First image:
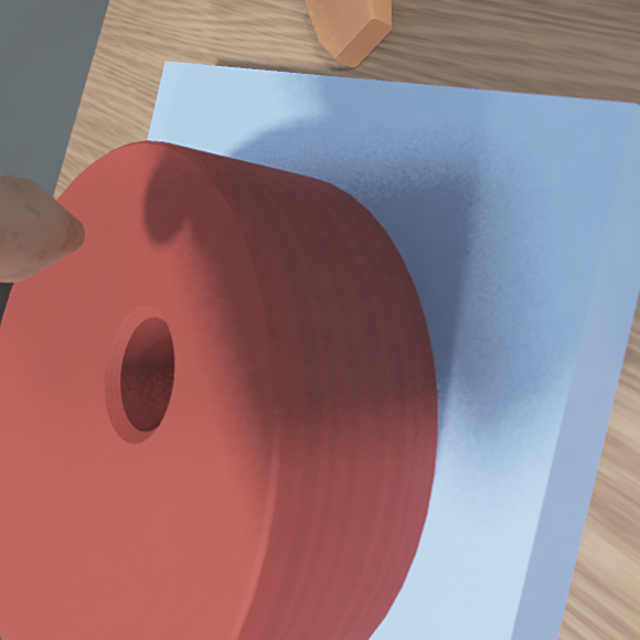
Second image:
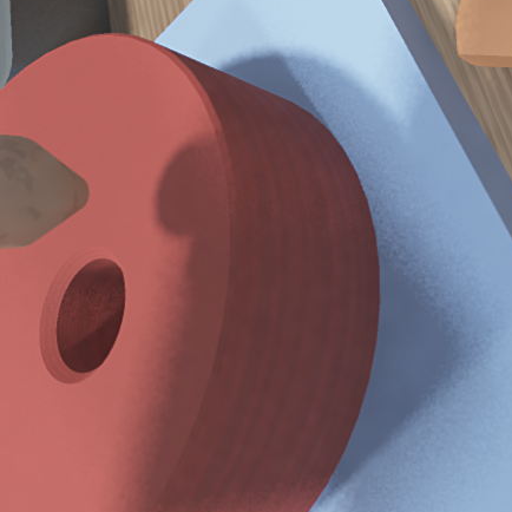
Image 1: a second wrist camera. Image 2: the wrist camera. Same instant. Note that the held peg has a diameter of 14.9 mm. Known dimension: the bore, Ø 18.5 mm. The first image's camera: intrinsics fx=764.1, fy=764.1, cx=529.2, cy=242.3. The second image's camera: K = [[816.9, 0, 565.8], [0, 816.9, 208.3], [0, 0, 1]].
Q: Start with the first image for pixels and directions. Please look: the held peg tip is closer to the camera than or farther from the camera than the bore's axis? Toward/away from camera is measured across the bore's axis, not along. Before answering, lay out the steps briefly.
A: The first image: leading end at (73, 235), bore at (138, 373)
The second image: leading end at (76, 193), bore at (81, 313)
Let g be the gap along the axis, d the offset away from the first image's camera, and s the offset downward in the first image
s ≈ -20.8 mm
In the first image it looks 10.3 mm out along the axis: 0.89 g + 0.45 d + 0.04 s = 10.3
In the second image it looks -16.7 mm across the axis (down is positive): -0.64 d + 0.77 s = -16.7
Solving: g = 12.0 mm, d = 1.1 mm
=> farther
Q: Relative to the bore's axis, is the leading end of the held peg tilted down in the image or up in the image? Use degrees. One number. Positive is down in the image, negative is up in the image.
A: -3
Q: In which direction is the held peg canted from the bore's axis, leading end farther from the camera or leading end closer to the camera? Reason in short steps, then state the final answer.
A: If it were straight, the held peg would be seen about 68° from end-on
It's seen about 52° from end-on
Its back end leans 68 - 52 = 16° closer to the camera, so its leading end points farther from the camera
=> farther
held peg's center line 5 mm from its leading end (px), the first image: (42, 232)
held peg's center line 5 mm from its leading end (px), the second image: (43, 192)
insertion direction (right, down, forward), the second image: [0.47, 0.22, 0.85]
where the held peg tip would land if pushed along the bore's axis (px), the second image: (152, 211)
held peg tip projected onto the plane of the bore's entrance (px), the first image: (150, 245)
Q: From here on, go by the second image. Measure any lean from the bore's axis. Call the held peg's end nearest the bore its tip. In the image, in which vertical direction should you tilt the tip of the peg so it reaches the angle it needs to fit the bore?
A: Down
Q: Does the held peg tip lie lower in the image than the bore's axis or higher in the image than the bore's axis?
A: higher
